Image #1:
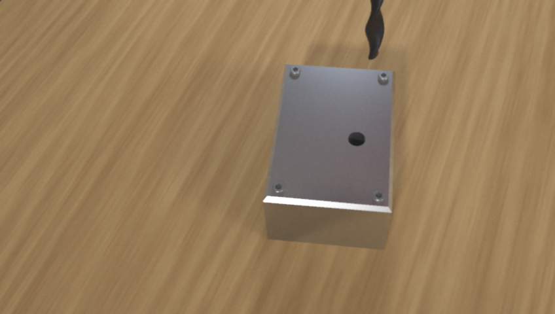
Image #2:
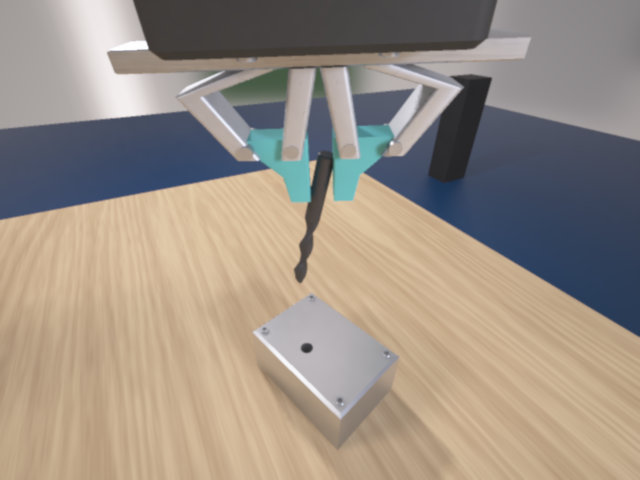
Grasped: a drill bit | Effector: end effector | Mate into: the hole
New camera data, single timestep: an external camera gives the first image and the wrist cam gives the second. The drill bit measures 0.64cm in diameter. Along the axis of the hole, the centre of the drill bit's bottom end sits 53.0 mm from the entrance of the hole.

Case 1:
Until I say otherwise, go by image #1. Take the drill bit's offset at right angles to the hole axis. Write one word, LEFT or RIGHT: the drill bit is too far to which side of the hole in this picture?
RIGHT
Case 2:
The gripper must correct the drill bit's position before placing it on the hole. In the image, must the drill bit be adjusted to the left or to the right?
To the left
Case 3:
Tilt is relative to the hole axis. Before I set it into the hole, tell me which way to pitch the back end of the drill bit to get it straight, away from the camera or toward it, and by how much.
Toward the camera by 12°
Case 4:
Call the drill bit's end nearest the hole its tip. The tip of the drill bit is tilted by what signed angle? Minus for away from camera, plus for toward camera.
+12°
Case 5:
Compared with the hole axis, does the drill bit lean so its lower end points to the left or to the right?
right
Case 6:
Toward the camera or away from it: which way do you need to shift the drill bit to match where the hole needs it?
Away
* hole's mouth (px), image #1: [356, 139]
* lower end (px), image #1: [373, 54]
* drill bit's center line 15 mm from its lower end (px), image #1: [375, 16]
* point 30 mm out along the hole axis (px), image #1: [361, 92]
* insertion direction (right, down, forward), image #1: [0.04, 0.56, 0.83]
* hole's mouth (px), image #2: [306, 347]
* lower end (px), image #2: [298, 278]
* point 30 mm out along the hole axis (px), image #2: [306, 311]
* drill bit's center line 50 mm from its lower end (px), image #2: [318, 192]
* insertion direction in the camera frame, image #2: [-0.01, 0.82, 0.57]
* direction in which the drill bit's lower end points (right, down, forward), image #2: [-0.20, 0.74, 0.64]
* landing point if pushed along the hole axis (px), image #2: [300, 347]
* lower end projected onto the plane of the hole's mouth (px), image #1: [362, 144]
